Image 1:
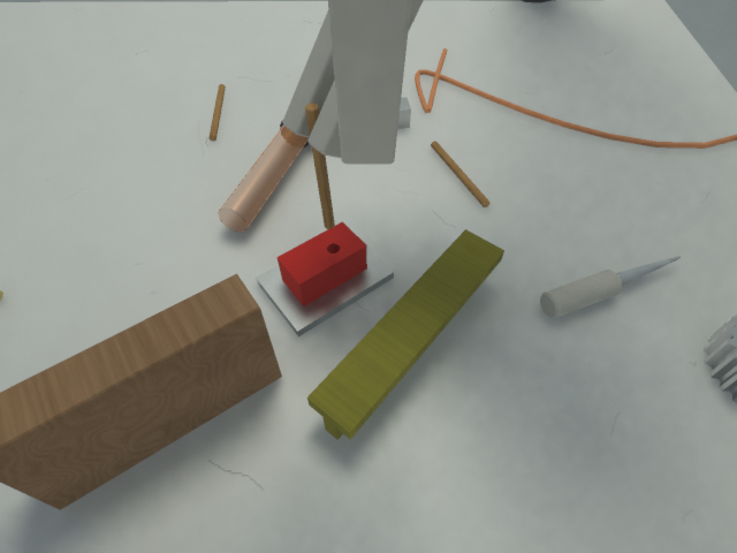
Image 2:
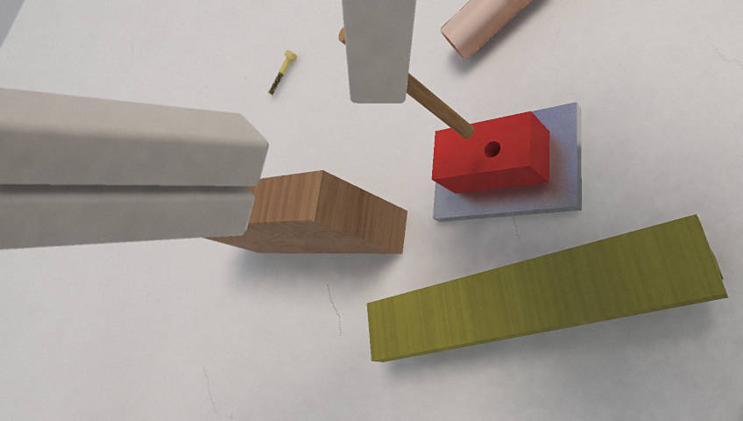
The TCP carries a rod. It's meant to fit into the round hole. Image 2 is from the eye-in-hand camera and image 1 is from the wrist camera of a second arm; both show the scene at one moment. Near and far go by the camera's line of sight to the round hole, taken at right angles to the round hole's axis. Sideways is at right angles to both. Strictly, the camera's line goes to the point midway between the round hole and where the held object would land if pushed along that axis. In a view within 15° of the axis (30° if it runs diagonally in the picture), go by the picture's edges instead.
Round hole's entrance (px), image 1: [333, 248]
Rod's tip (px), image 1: [329, 225]
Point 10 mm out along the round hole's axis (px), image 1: [332, 234]
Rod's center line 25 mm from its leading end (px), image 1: [323, 183]
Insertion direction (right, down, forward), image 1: [0.01, 0.61, 0.79]
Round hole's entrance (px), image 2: [492, 149]
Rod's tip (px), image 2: [468, 132]
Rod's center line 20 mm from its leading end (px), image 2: [435, 105]
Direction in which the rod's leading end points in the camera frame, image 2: [0.63, 0.29, 0.72]
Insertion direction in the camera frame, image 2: [0.61, 0.27, 0.74]
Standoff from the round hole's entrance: 16 mm
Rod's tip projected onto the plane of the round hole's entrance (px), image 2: [489, 149]
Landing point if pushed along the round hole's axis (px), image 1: [331, 249]

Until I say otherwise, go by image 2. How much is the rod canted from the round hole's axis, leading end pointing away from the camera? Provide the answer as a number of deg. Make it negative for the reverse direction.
-2

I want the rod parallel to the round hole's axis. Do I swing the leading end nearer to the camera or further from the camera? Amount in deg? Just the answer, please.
2 degrees further

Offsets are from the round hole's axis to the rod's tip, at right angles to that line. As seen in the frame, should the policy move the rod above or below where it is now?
Above

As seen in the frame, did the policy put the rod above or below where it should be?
Below
